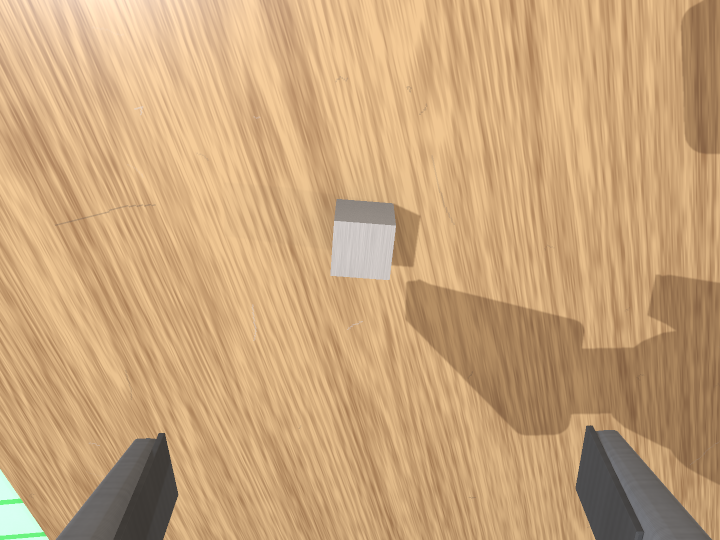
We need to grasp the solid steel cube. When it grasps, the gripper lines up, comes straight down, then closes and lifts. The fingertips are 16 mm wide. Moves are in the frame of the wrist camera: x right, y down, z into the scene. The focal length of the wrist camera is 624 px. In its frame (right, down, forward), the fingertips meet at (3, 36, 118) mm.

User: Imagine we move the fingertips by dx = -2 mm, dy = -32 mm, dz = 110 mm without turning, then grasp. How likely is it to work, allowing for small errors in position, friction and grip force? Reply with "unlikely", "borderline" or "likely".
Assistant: borderline
